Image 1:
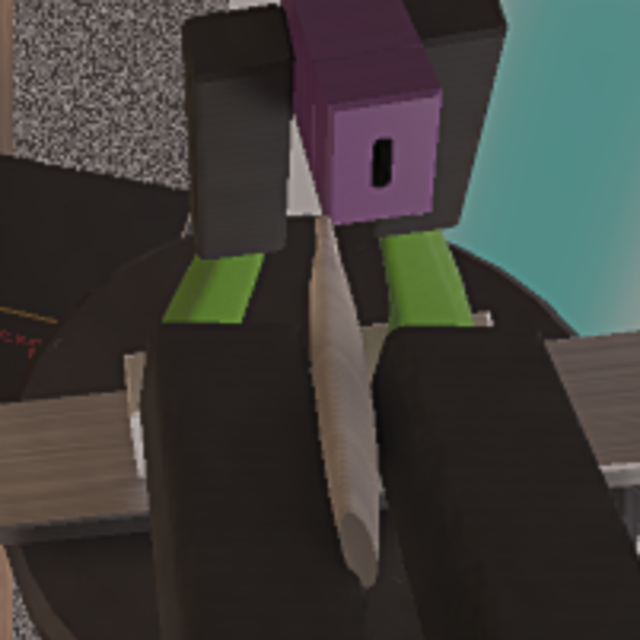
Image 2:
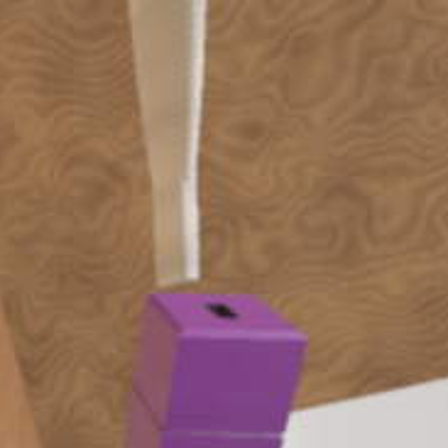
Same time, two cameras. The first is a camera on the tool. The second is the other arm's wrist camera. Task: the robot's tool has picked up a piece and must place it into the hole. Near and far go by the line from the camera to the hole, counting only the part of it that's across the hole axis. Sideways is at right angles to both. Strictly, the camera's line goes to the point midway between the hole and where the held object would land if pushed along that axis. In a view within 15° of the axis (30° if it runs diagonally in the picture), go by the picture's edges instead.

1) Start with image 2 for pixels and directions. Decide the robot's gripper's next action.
Tilt the piece's back end 11.8° right and 15.3° toward the camera, pivoting on its tip. Roll it 11.7° clockwise, as seen from its back end. Shift the piece 2.9 mm right and 5.3 mm away from the camera. Then slide it straight in.

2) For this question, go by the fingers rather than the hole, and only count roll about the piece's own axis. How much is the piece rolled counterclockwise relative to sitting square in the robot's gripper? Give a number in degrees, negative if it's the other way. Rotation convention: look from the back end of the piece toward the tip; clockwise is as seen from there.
20.7
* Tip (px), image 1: (327, 239)
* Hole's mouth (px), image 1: (382, 163)
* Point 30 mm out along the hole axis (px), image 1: (490, 462)
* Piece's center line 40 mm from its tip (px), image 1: (356, 529)
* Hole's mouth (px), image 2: (221, 310)
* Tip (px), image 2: (177, 283)
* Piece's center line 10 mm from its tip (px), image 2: (170, 104)
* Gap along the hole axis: 2.5 mm
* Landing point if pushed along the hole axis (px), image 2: (170, 325)
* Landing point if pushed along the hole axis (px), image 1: (321, 219)
